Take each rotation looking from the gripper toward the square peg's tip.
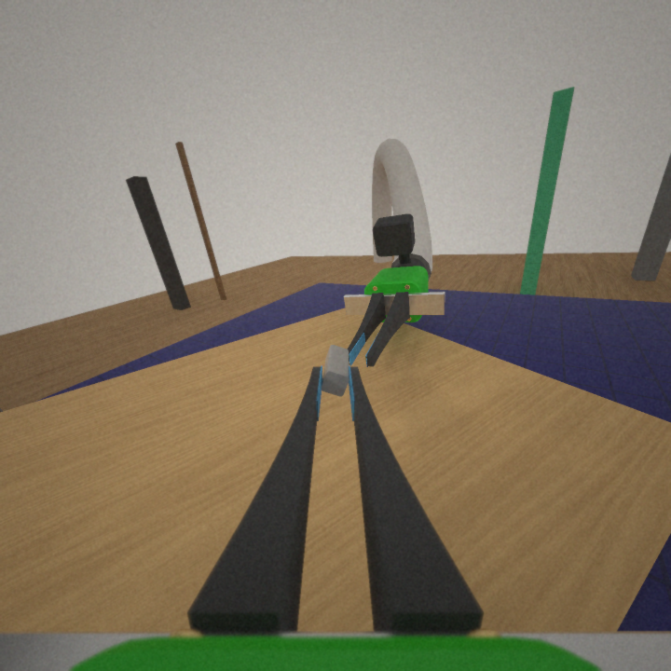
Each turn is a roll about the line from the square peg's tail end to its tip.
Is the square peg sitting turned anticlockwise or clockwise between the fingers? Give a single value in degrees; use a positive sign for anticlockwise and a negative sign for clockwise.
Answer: -18
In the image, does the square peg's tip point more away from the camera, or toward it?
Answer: away
